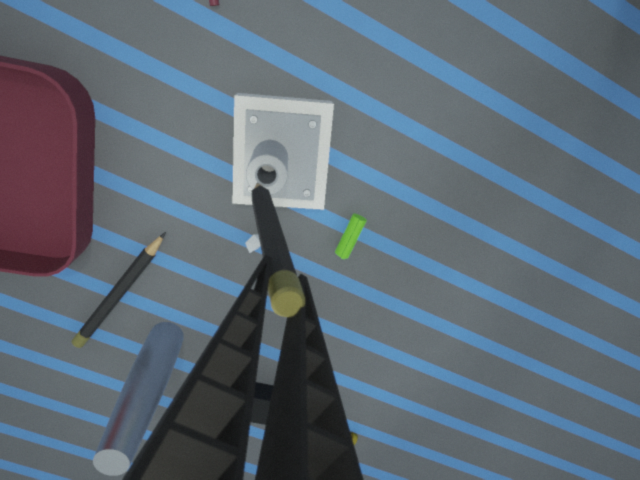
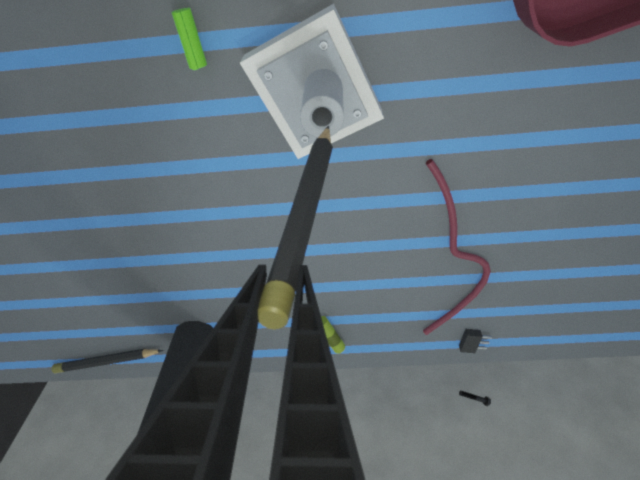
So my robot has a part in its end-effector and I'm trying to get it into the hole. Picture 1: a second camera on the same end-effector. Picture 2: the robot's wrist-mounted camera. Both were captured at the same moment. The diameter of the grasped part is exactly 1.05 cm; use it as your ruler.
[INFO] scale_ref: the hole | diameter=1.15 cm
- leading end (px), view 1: [257, 183]
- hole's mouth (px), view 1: [266, 175]
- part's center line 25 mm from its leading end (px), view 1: [260, 197]
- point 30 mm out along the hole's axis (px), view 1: [263, 189]
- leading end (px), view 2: [328, 126]
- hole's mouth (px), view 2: [322, 117]
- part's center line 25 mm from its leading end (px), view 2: [321, 150]
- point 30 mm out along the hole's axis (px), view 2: [320, 141]
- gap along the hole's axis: 17.5 mm
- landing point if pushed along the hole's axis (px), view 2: [328, 113]
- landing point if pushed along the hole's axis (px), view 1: [259, 175]
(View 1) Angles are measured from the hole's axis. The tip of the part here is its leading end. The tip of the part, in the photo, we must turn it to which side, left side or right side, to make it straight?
right
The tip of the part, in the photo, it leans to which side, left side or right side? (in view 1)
left
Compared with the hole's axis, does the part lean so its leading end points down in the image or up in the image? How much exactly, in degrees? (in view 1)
1 deg up
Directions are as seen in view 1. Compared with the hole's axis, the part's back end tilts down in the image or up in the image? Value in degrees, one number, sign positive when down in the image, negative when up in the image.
1
